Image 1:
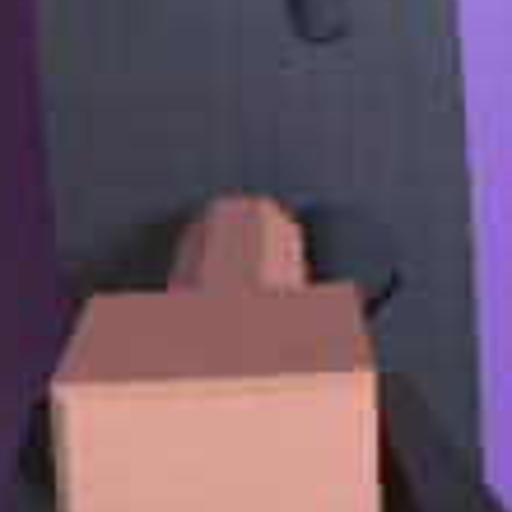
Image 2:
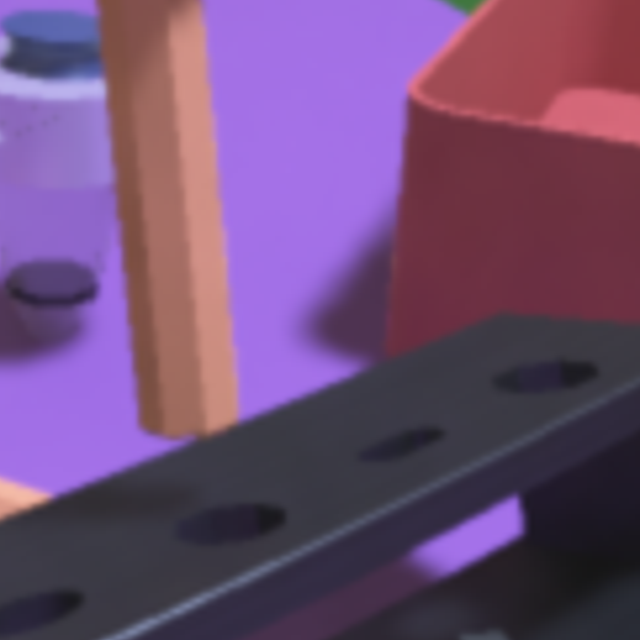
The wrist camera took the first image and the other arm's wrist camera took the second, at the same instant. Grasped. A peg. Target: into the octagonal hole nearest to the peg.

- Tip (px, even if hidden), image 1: (242, 254)
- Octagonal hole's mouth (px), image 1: (337, 263)
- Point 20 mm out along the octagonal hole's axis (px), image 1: (336, 305)
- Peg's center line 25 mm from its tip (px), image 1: (238, 300)
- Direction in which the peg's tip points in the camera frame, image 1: [0.14, -0.01, 0.99]
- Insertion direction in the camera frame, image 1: [0.18, -0.05, 0.98]
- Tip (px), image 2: (190, 426)
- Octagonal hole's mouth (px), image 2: (230, 523)
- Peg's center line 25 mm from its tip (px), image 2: (174, 258)
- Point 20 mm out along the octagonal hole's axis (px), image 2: (208, 388)
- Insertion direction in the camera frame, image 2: [0.16, 0.98, 0.14]
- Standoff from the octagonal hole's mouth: 1.2 cm
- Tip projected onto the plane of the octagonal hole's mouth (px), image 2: (202, 501)
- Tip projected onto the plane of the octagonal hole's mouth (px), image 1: (247, 233)
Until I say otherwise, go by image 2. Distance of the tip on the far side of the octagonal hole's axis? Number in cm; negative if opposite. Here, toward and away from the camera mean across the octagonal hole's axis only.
+1.2
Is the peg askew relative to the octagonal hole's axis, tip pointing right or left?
Left
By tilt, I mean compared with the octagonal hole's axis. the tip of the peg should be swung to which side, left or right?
right
